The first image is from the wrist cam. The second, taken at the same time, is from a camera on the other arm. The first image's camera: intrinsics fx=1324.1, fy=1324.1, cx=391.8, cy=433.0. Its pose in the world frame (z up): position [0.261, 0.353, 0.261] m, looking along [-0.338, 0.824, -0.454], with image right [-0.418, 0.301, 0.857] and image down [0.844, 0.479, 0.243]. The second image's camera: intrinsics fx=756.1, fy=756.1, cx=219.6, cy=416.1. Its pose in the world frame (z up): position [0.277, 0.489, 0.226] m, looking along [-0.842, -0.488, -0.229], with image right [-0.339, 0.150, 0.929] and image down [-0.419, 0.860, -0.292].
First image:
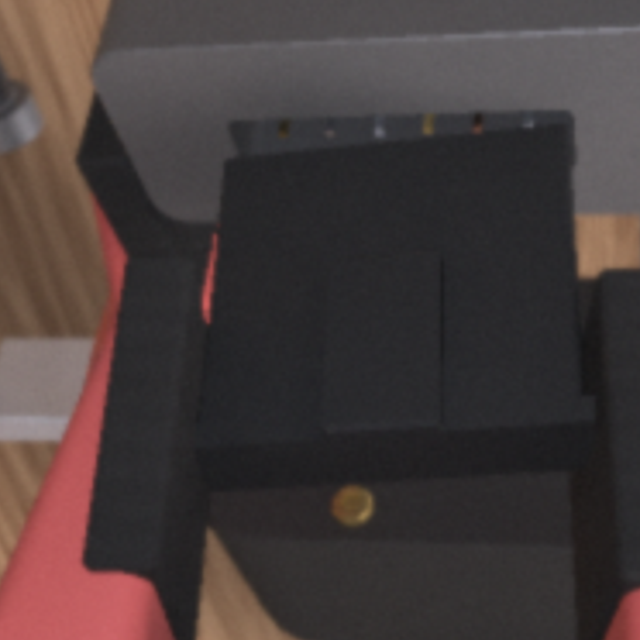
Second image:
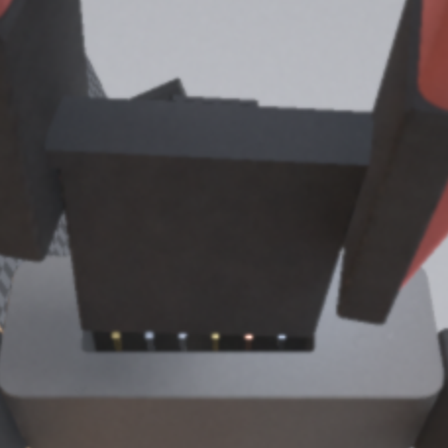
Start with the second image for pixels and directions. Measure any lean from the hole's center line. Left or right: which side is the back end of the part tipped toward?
Right
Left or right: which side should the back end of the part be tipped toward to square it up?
Left
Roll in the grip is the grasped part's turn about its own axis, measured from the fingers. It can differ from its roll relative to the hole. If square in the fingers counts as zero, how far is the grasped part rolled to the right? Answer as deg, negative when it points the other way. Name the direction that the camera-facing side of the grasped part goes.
11
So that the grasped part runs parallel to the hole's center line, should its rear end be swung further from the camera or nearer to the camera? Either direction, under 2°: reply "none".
none
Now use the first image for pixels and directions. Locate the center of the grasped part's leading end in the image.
(398, 165)
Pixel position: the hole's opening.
(401, 145)
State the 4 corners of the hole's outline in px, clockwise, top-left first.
(224, 120), (573, 109), (576, 169), (246, 177)
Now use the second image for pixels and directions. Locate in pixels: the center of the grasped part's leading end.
(198, 313)
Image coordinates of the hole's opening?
(198, 328)
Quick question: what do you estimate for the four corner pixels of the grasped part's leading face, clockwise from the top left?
(83, 287), (310, 295), (315, 339), (80, 332)
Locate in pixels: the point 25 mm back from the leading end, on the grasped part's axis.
(212, 150)
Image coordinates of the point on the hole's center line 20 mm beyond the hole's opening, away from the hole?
(193, 211)
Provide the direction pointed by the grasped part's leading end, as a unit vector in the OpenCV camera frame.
[-0.08, 0.49, 0.87]
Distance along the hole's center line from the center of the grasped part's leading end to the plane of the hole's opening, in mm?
2.5 mm
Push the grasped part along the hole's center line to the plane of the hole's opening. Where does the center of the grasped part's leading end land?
(199, 325)
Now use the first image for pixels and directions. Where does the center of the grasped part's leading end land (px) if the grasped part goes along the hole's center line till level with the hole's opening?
(401, 142)
